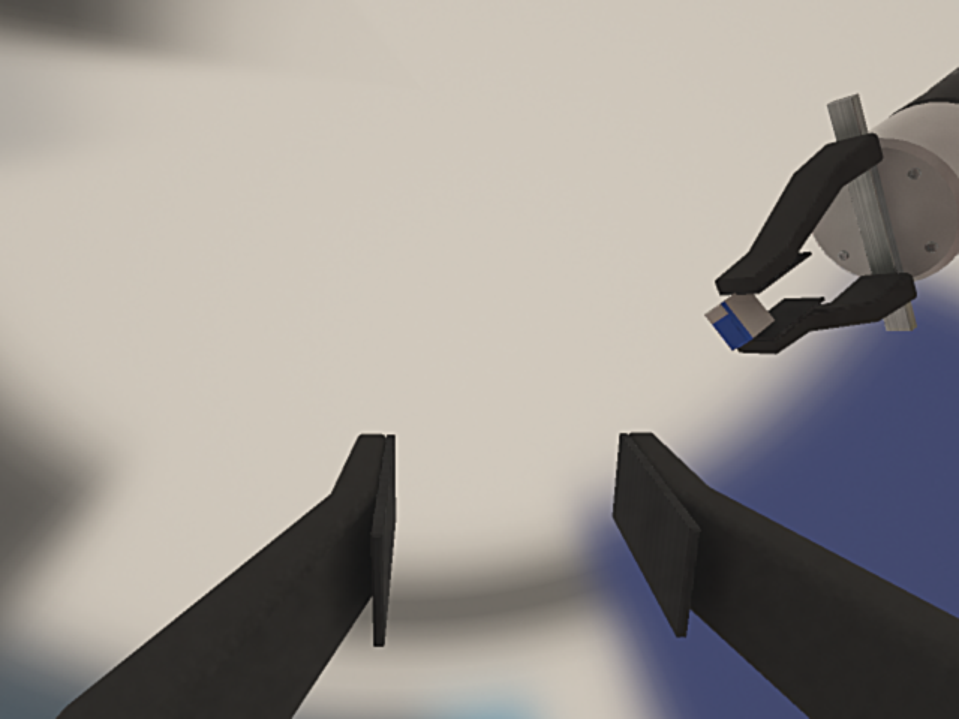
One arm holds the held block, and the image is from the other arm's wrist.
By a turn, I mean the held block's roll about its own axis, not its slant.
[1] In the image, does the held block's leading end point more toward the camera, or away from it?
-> Toward
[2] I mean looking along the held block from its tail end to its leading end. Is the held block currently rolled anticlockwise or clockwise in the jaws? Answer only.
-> Clockwise
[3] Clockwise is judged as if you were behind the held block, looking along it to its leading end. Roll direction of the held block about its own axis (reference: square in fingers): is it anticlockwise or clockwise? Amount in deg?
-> Clockwise, 25°
